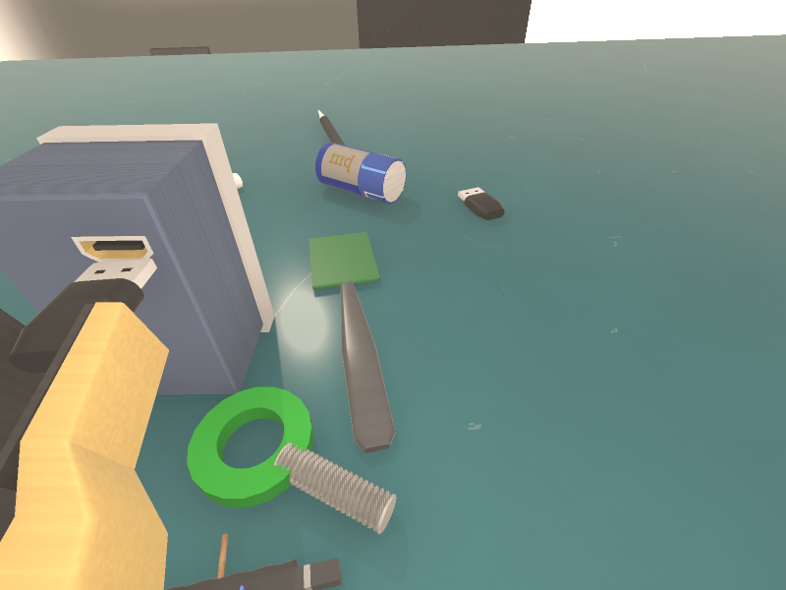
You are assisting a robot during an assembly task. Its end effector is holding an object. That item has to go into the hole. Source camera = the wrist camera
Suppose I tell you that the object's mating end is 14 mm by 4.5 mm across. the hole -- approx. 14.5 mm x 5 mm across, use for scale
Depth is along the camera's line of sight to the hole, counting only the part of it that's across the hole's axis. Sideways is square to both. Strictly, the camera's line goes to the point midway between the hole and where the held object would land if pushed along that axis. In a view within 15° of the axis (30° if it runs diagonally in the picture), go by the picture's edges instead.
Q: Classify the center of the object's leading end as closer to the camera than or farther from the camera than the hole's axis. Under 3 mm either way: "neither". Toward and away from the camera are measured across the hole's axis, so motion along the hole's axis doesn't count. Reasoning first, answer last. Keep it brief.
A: Tip at x=128, y=268, hole at x=115, y=249
Gap along the axis ≈ 1.1 mm
Pushed straight in, it lands at x=130, y=265
Its miss has a component of 5.2 px farther from the camera
Scale that way ≈ 3.02 px/mm
Offset = 5.2 / 3.02 = 1.7 mm
Answer: neither
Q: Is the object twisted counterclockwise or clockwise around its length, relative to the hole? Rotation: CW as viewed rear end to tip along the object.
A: counterclockwise
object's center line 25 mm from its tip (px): x=60, y=345
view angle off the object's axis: 47°
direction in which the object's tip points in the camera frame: [-0.02, -0.63, 0.77]
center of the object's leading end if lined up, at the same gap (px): x=113, y=252
